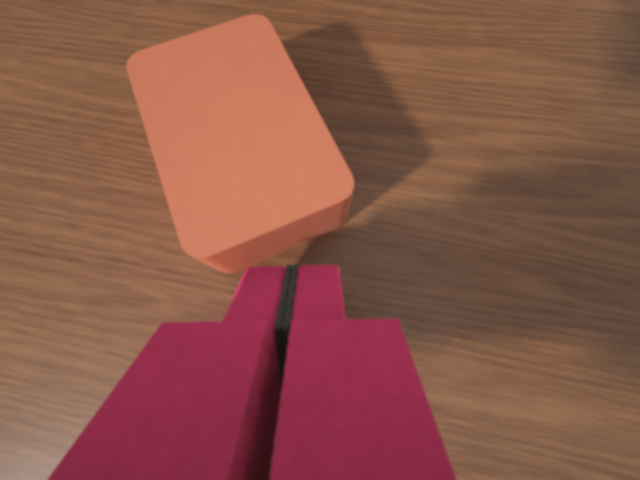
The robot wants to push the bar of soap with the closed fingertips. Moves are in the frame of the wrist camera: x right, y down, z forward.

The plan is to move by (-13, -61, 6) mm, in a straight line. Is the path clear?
No.

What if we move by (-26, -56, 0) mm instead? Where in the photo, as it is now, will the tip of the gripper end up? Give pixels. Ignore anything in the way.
(218, 130)

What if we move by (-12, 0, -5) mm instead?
(255, 297)

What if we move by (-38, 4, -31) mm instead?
(117, 335)

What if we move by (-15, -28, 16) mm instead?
(261, 217)
